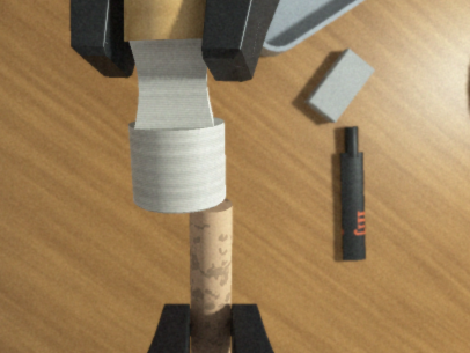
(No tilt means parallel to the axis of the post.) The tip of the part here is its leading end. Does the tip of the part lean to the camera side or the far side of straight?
It leans to the camera side, by 3°.
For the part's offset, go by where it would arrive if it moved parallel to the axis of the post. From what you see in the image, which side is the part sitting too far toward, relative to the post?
The left
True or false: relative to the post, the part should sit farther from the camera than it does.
True
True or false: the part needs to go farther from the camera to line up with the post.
True
